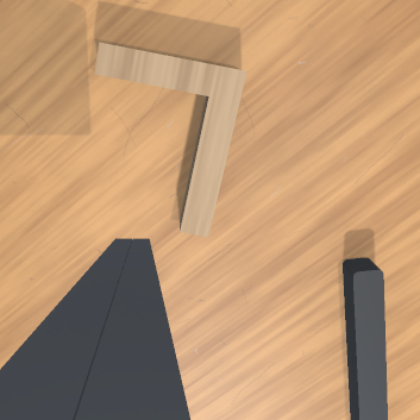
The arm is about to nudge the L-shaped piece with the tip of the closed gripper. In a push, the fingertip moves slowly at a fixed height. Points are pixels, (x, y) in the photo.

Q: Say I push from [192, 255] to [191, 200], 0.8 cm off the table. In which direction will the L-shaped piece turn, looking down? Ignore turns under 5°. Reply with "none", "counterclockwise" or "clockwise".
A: none

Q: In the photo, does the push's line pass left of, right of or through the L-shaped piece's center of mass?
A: Through it

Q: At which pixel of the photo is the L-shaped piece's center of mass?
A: [189, 120]
